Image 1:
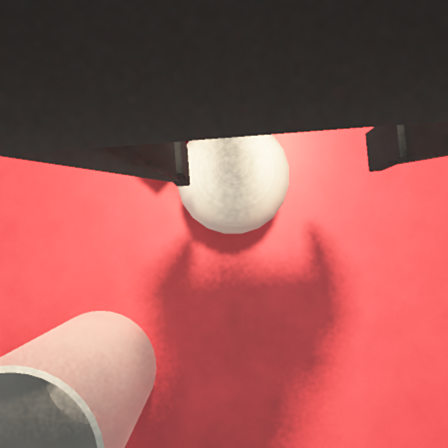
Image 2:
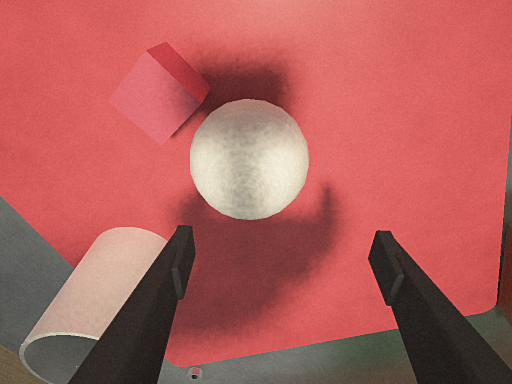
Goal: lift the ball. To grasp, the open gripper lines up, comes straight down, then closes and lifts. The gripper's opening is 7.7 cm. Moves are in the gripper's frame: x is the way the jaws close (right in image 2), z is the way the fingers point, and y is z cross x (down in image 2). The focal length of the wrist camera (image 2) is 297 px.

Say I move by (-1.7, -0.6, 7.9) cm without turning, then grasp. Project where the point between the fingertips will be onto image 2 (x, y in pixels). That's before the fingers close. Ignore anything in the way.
(251, 151)

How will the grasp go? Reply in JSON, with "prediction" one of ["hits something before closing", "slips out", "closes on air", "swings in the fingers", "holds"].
{"prediction": "holds"}
